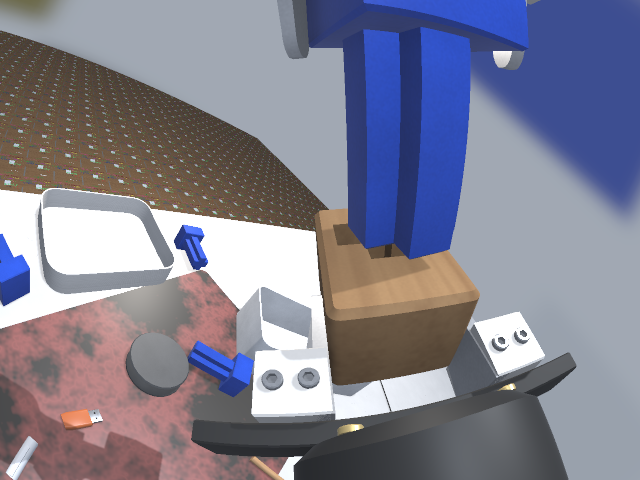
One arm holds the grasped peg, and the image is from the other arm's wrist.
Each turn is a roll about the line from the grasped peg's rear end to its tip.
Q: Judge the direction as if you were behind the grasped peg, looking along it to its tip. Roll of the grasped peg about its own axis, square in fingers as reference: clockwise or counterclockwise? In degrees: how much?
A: 26° counterclockwise

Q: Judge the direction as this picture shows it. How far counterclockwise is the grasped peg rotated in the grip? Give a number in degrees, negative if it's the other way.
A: 26
